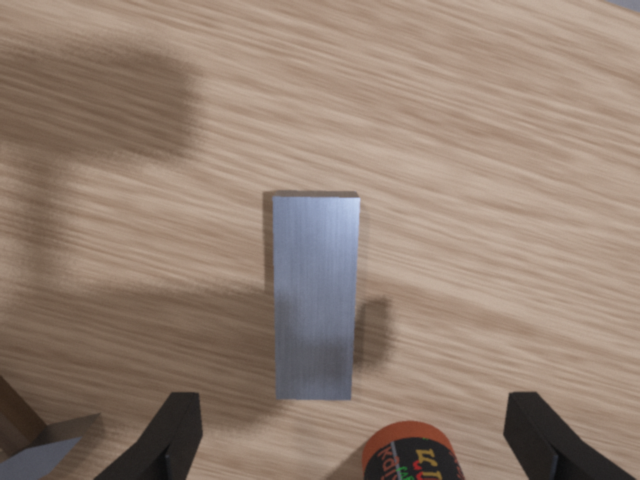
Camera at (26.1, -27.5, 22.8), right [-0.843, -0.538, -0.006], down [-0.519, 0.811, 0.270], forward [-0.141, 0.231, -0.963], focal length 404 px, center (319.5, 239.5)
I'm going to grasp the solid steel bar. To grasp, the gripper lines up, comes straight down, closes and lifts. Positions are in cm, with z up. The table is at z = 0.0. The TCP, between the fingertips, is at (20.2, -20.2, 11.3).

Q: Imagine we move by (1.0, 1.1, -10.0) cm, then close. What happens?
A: It's held firmly, and lifts cleanly.

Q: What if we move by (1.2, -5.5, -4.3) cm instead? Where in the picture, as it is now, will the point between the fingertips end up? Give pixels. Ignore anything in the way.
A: (396, 229)

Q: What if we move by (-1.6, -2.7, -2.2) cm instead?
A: (423, 342)

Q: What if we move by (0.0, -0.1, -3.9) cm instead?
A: (348, 348)

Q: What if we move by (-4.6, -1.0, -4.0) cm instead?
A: (446, 383)
